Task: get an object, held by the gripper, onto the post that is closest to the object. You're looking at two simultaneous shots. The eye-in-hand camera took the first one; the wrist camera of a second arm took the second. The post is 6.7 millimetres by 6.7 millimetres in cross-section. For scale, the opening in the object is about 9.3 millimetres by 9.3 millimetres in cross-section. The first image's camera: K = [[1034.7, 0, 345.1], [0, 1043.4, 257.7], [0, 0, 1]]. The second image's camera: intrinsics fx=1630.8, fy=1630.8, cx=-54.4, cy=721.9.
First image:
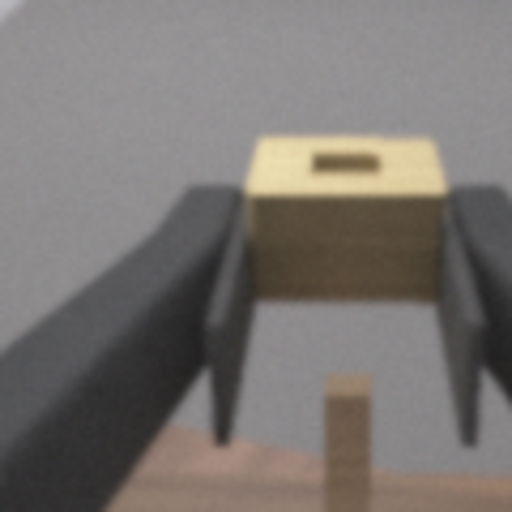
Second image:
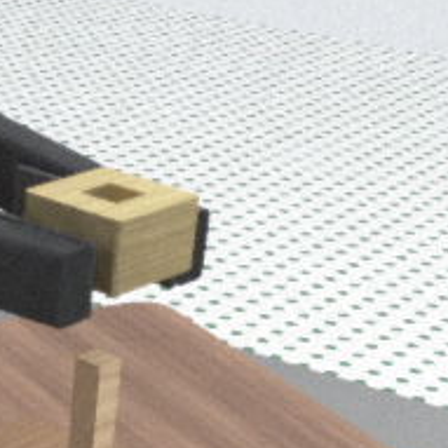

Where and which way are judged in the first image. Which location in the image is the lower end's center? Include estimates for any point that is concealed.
x=345, y=267
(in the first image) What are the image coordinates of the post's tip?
x=348, y=384
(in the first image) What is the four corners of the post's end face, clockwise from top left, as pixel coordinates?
x=325, y=373, x=371, y=373, x=372, y=396, x=324, y=396
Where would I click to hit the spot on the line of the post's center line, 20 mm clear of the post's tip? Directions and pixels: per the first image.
x=349, y=255
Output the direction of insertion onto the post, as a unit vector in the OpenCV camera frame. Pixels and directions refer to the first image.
[-0.01, 0.93, 0.38]
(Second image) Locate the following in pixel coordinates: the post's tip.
x=98, y=357
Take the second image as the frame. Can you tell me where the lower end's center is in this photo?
x=106, y=267
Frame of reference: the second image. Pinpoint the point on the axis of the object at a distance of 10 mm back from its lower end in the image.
x=110, y=217
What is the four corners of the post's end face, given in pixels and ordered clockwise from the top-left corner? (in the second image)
x=75, y=356, x=96, y=348, x=121, y=358, x=100, y=366
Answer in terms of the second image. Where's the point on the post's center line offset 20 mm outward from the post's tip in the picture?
x=107, y=261
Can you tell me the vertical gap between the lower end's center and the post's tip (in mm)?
18.5
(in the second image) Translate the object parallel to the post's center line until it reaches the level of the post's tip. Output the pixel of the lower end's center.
x=98, y=355
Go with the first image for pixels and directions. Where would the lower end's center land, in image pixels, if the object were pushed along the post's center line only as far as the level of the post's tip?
x=344, y=386
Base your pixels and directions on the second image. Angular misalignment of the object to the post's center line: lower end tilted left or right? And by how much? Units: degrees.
0 degrees
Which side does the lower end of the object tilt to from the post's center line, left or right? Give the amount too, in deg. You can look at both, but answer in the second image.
0 degrees
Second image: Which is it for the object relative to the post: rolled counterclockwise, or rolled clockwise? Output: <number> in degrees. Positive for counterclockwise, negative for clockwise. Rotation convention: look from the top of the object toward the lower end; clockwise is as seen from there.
0
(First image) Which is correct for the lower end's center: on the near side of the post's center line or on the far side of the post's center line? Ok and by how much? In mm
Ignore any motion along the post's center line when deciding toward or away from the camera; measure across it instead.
0.6 mm to the near side
